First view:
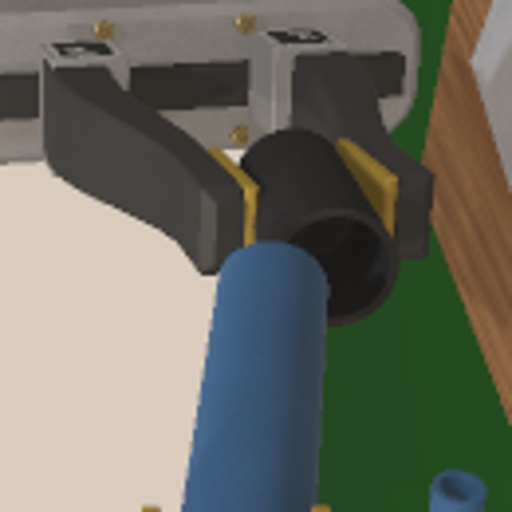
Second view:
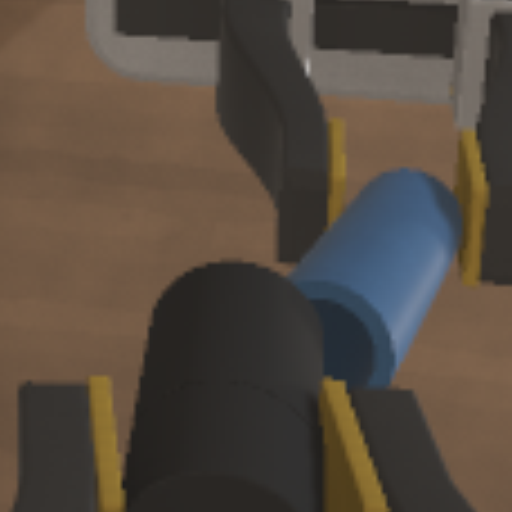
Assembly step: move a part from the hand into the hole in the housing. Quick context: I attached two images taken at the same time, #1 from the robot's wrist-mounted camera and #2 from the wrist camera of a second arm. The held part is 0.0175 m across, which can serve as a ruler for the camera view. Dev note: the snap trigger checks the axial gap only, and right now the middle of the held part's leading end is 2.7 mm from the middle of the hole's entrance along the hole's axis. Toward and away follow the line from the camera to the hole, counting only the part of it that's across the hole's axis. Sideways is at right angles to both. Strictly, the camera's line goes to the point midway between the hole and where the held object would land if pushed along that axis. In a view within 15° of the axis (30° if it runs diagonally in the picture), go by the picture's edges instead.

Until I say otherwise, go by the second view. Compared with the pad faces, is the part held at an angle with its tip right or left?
Left
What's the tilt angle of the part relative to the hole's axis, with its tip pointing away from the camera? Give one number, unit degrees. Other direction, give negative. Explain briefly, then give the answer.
Tip at (321, 351)
50 mm back along its center line: (384, 257)
If it were straight, that would be at (319, 177)
The difference has a component of 68.6 px away from the camera
At about 6.15 px/mm, that's 68.6 / 6.15 = 11.2 mm
Its tail end leans asin(11.2 / 50) = 13° that way, so its tip points towards the camera
Answer: -13
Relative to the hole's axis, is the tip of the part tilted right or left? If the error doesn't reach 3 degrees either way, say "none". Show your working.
Tip at (321, 351)
50 mm back along its center line: (384, 257)
If it were straight, that would be at (319, 177)
The difference has a component of 67.5 px right
At about 6.94 px/mm, that's 67.5 / 6.94 = 9.7 mm
Its tail end leans asin(9.7 / 50) = 11° that way, so its tip points left
Answer: Left
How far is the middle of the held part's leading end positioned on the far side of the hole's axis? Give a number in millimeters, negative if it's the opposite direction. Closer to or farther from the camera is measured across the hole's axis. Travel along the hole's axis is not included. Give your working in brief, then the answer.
The second view: tip at (321, 351), hole at (235, 339)
The first view: tip at (272, 286), hole at (334, 268)
Let g be the gap along the axis, d the offset away from the second view's camera, and s the offset to the right in the second view
s ≈ 10.2 mm
In the second view it looks -0.2 mm out along the axis: 0.5 g - 0.87 d + 0.04 s = -0.2
In the first view it looks -1.5 mm out along the axis: 0.42 g + 0.8 d - 0.43 s = -1.5
Solving: g = 2.6 mm, d = 2.2 mm
Answer: +2.2
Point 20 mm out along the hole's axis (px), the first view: (360, 319)
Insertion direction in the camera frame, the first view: [0.04, -0.31, 0.95]
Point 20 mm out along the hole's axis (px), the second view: (242, 261)
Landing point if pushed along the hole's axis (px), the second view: (321, 363)
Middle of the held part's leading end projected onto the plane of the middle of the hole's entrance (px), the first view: (269, 279)
